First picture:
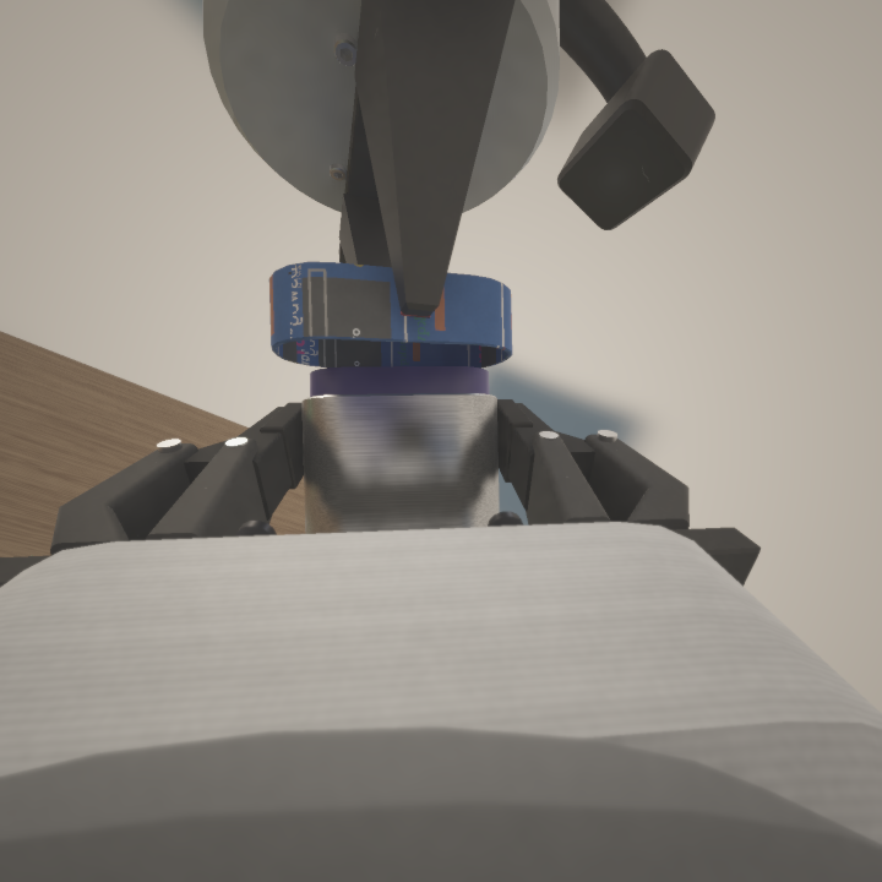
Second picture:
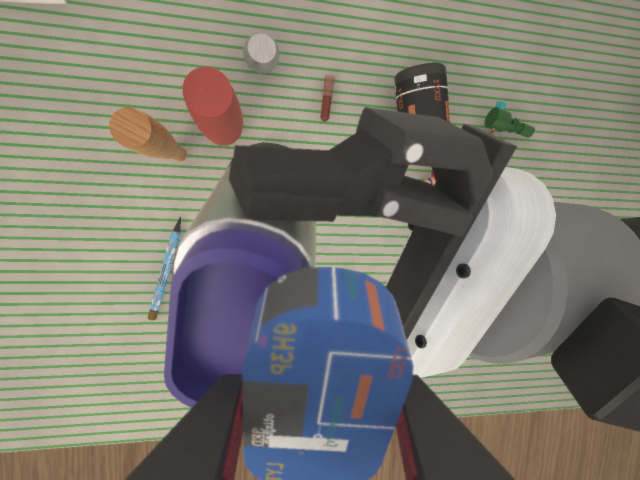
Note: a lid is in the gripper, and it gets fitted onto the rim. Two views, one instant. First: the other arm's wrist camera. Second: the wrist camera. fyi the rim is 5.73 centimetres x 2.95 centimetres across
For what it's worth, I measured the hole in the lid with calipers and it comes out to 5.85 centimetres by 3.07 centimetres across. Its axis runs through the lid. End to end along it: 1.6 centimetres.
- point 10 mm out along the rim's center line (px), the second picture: (218, 381)
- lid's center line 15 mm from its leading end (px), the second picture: (319, 420)
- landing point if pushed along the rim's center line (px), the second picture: (319, 362)
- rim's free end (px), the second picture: (228, 346)
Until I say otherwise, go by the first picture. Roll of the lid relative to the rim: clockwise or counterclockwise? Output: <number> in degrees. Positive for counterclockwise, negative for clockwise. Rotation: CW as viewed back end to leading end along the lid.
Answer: +10
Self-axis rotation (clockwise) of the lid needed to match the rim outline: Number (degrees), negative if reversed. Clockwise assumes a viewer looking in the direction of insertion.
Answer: +10
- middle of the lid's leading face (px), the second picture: (319, 364)
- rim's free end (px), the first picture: (401, 375)
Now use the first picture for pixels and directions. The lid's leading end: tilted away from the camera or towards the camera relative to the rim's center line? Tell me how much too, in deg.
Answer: 0°
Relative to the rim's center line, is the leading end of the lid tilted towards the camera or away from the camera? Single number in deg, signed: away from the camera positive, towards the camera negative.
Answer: 0
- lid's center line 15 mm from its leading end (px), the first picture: (397, 300)
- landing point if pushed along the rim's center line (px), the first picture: (398, 360)
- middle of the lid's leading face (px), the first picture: (398, 357)
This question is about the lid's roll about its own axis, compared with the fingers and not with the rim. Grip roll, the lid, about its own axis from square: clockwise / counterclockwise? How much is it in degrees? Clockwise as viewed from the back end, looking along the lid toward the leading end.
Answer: clockwise, 6°
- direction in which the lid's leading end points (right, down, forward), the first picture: [0.02, 1.00, 0.01]
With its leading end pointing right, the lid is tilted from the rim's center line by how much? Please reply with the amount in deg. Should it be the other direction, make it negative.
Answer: 0
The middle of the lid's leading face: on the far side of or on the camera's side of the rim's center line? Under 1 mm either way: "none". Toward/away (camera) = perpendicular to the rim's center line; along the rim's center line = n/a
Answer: camera's side
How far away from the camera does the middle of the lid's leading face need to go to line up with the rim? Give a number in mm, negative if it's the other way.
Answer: +23
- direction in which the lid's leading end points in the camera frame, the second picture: [0.00, -0.52, 0.86]
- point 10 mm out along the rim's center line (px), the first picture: (400, 345)
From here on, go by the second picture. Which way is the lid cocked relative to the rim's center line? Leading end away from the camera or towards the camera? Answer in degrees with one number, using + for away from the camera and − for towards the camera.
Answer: 0
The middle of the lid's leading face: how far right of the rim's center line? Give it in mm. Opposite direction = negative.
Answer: +23
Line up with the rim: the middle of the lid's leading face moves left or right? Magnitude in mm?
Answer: left, 23 mm
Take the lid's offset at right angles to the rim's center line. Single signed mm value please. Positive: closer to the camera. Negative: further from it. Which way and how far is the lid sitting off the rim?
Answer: -2
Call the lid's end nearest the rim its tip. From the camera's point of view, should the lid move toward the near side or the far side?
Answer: Toward the near side.
